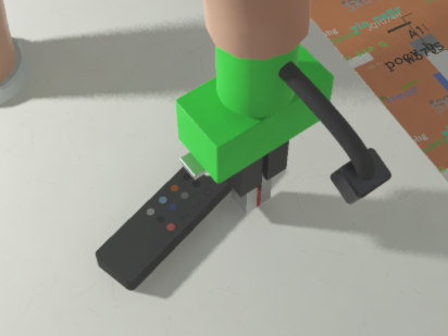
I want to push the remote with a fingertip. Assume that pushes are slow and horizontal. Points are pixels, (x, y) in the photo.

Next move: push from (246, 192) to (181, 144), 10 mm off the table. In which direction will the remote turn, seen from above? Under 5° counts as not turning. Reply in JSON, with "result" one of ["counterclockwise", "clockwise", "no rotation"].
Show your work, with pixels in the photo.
In the photo, it goes mostly left.
The center of mass is at (176, 209).
The push's line passes above the center of mass.
Pushing left, above the center of mass, turns it counterclockwise.
Answer: {"result": "counterclockwise"}
